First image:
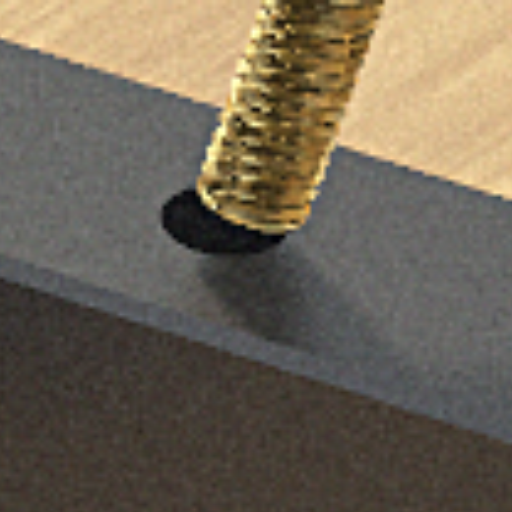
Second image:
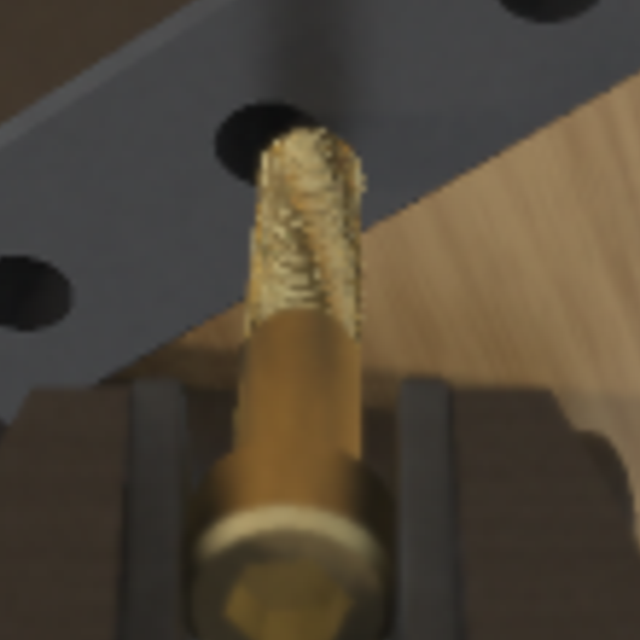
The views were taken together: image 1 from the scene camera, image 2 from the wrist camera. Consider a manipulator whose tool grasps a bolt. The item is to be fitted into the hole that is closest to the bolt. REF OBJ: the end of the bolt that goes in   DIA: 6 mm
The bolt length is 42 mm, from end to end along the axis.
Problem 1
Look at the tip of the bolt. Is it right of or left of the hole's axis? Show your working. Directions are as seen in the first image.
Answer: Leading end at (250, 205), hole at (224, 220)
Gap along the axis ≈ 2.4 mm
Pushed straight in, it lands at (246, 245)
Its miss has a component of 24.3 px right
Scale that way ≈ 19.64 px/mm
Offset = 24.3 / 19.64 = 1.2 mm
Answer: Right
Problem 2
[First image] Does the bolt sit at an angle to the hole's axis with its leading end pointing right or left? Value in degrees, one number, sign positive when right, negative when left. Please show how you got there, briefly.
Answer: Leading end at (250, 205)
10 mm back along its center line: (312, 32)
If it were straight, that would be at (267, 38)
The difference has a component of 44.1 px right
At about 20.04 px/mm, that's 44.1 / 20.04 = 2.2 mm
Its tail end leans asin(2.2 / 10) = 13° that way, so its leading end points left
Answer: -13
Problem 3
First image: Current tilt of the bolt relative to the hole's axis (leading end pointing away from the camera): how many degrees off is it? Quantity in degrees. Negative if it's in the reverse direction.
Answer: -9
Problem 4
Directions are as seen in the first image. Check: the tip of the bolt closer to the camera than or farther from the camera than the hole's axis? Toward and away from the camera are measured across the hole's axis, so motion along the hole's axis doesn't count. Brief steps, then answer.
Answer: The first image: leading end at (250, 205), hole at (224, 220)
The second image: leading end at (311, 172), hole at (270, 145)
Let g be the gap along the axis, d the offset away from the first image's camera, and s the offset to the right in the first image
s ≈ 1.2 mm
In the first image it looks 0.9 mm out along the axis: 0.83 g + 0.55 d = 0.9
In the second image it looks 2.4 mm across the axis (right is positive): -0.88 d + 0.48 s = 2.4
Solving: g = 2.5 mm, d = -2.1 mm
Answer: Closer
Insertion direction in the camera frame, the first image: [-0.08, 0.73, 0.67]
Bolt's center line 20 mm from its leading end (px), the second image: (302, 347)
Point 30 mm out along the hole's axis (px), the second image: (258, 543)
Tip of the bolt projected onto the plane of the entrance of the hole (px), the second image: (311, 145)
